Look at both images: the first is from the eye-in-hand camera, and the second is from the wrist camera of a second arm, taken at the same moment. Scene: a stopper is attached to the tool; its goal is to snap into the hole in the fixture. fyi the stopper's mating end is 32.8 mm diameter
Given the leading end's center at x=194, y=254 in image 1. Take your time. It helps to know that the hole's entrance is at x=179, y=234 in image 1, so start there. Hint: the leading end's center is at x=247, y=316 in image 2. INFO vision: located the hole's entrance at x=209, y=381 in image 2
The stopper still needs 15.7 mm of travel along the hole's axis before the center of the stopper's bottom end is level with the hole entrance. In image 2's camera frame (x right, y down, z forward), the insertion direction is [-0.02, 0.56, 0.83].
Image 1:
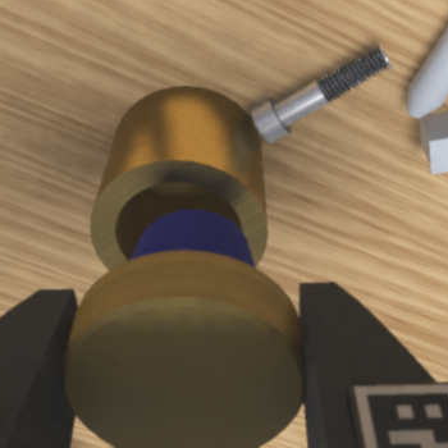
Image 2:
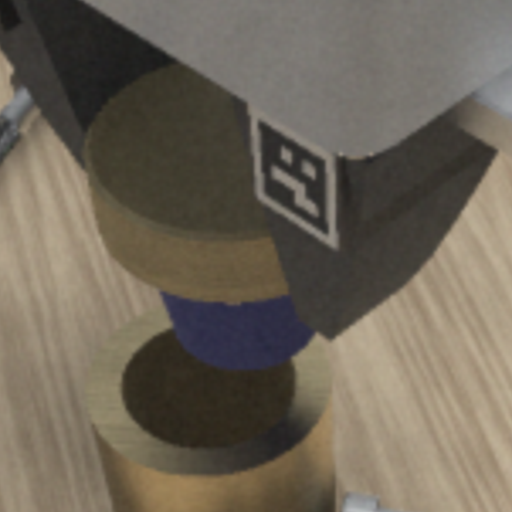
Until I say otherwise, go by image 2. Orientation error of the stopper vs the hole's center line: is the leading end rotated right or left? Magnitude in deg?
0°

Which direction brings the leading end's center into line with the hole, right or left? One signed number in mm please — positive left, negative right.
8.4

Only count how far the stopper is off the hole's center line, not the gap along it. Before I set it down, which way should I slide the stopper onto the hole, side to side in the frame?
Left
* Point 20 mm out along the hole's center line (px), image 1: x=173, y=289
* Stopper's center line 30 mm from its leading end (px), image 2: x=233, y=182
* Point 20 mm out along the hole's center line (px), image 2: x=198, y=304
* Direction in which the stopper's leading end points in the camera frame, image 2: [-0.02, 0.56, 0.83]
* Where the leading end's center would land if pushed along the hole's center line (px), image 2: x=253, y=376
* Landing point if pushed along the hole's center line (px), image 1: x=197, y=213

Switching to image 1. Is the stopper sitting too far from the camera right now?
No

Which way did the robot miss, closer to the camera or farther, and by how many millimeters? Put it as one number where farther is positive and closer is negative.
-7.3 mm
